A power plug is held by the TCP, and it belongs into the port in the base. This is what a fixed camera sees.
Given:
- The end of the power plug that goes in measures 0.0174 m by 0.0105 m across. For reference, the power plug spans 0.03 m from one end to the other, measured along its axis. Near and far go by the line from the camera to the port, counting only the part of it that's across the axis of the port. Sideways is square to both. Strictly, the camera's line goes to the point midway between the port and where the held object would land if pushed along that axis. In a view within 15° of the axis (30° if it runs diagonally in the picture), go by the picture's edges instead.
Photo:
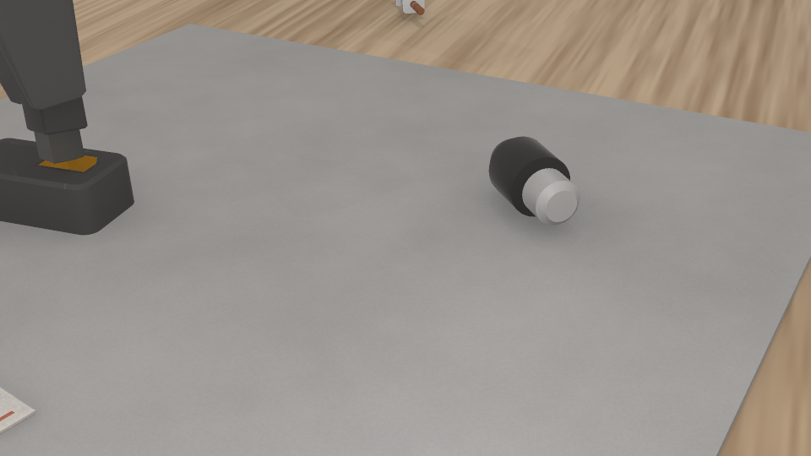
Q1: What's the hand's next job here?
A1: Swing the power plug's tail end 14.7° toward the viewer, pivoting on its lower end. Turn it 34.8° anticlockwise, as seen from its tail end. Shift the power plug 2.2 mm to the right and 2.2 mm away from the viewer. Then slide it straight in.
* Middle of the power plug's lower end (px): (63, 158)
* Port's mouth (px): (71, 161)
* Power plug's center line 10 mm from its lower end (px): (56, 127)
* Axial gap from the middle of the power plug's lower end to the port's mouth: 2.6 mm
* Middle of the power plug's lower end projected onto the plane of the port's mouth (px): (64, 165)
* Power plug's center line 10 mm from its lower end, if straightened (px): (56, 129)
